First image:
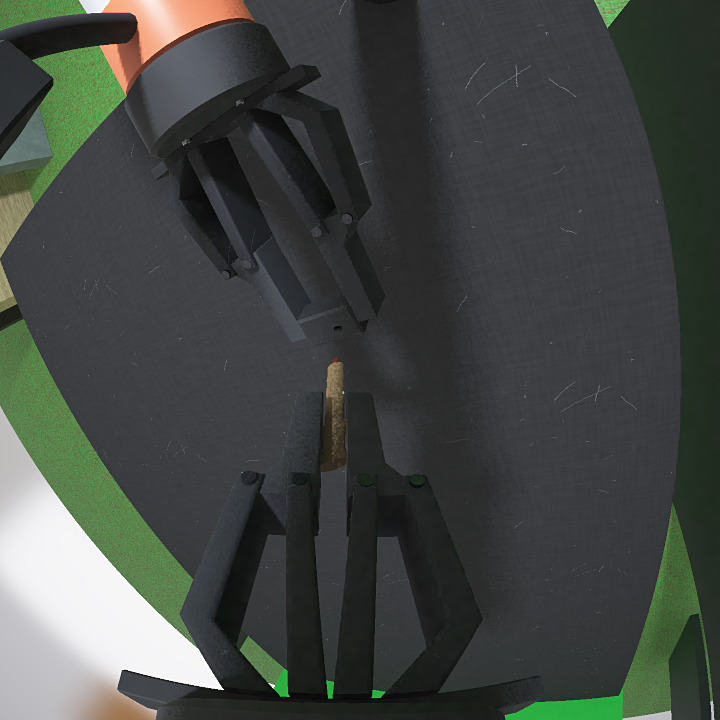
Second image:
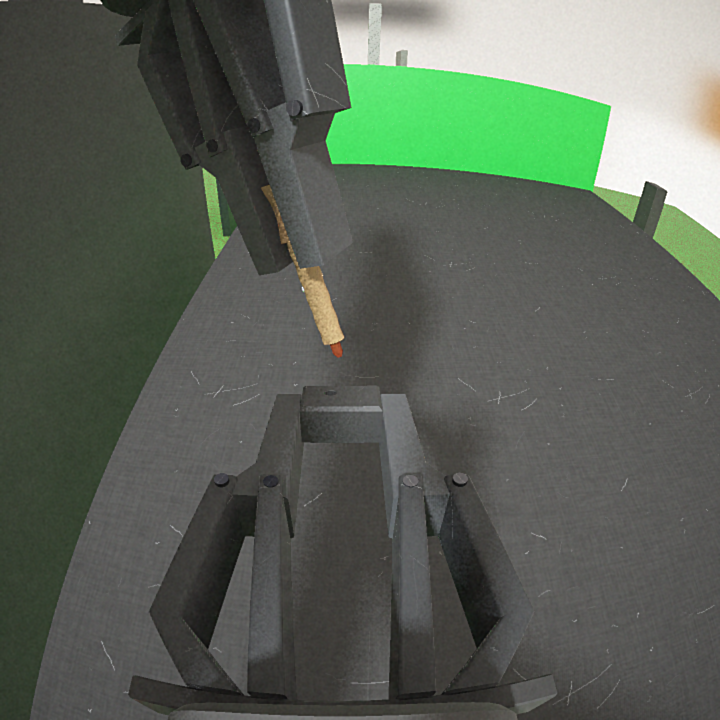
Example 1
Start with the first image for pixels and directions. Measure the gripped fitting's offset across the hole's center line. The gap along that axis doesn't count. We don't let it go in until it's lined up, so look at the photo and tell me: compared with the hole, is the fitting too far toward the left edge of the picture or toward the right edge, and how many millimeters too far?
Toward the right edge, 4.8 mm

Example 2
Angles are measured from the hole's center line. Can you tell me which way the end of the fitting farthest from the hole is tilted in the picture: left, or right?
Right

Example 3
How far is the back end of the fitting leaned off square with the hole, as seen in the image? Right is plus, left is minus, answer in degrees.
10°

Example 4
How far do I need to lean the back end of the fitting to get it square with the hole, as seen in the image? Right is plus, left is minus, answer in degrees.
-10°

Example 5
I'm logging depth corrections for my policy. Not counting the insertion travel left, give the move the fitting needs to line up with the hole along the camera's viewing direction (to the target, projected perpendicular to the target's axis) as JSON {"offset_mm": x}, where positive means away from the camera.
{"offset_mm": -9.2}

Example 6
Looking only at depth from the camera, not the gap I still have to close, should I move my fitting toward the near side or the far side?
Toward the near side.

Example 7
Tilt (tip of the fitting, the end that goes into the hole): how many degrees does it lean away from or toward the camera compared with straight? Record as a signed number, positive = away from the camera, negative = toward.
15°

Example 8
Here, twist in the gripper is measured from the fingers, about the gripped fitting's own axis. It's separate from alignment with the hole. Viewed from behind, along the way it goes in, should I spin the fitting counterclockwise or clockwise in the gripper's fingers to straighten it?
clockwise
